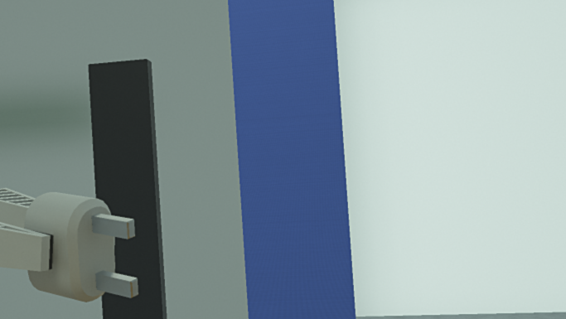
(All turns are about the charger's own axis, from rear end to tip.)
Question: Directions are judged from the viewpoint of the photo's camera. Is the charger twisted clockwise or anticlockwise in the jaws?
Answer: anticlockwise
